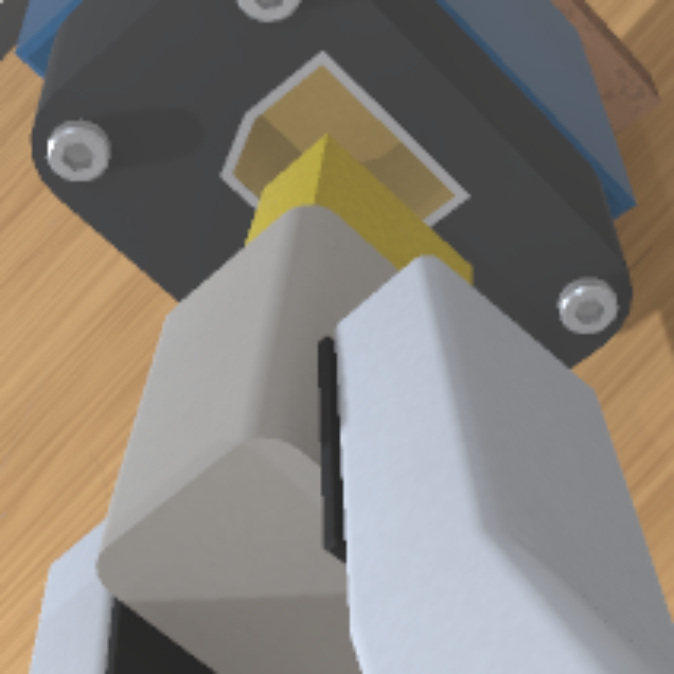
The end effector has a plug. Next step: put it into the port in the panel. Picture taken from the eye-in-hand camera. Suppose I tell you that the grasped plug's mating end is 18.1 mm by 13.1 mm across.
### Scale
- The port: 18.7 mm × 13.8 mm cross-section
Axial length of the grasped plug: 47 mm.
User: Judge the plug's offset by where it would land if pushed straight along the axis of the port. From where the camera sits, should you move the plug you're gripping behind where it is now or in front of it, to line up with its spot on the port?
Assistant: In front
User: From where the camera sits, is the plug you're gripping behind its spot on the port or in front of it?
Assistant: Behind
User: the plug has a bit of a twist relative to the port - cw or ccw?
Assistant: ccw
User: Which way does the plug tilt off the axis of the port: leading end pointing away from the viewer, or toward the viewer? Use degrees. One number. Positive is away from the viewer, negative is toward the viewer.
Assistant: 3
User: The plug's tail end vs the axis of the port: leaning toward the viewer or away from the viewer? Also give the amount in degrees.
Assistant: Toward, 3 degrees
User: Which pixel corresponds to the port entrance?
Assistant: (334, 175)
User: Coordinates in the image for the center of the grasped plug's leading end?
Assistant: (348, 243)
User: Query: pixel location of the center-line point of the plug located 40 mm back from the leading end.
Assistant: (304, 535)
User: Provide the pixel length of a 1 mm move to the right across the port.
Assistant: 10.8
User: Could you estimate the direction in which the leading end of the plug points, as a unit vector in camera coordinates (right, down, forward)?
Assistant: [0.11, -0.53, 0.84]
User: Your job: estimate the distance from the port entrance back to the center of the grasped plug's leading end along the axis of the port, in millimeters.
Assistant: 9.9 mm
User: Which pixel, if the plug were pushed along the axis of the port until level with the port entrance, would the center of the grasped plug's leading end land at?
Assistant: (344, 186)
